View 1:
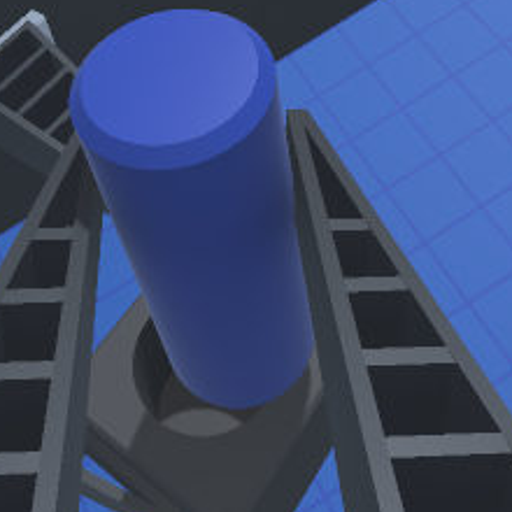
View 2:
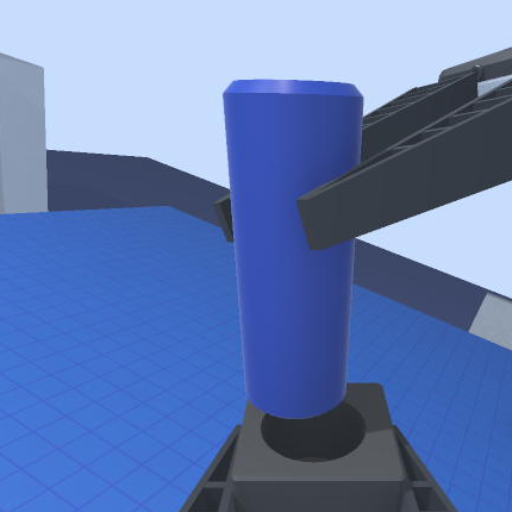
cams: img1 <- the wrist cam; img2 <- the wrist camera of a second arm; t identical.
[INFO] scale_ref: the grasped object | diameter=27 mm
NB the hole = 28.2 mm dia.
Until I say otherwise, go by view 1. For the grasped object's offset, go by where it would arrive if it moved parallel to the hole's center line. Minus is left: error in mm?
7.2 mm
